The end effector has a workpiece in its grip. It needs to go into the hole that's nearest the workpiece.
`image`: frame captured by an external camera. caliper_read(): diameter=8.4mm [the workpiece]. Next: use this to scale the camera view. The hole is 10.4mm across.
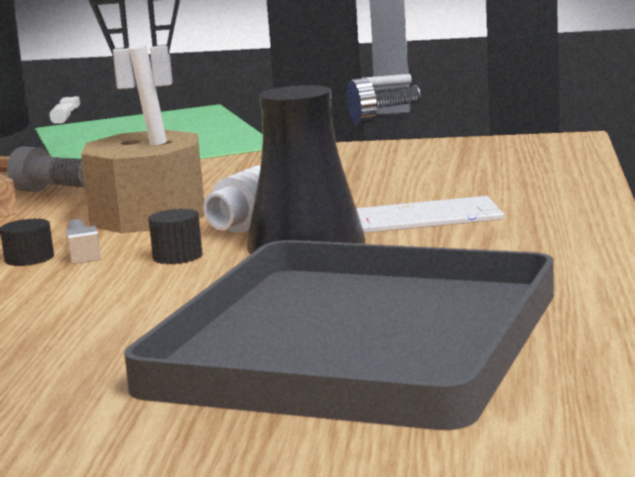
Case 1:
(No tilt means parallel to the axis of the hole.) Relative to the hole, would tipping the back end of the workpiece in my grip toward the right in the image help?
Yes
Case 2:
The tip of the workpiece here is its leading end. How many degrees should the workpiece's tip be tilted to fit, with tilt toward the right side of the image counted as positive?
-6°
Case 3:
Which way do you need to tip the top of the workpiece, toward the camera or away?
away
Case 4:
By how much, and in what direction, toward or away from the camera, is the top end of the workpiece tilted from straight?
5° toward the camera
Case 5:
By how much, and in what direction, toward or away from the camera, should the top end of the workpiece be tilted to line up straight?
5° away from the camera
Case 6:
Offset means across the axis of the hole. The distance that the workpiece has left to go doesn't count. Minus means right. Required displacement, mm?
-1.9 mm
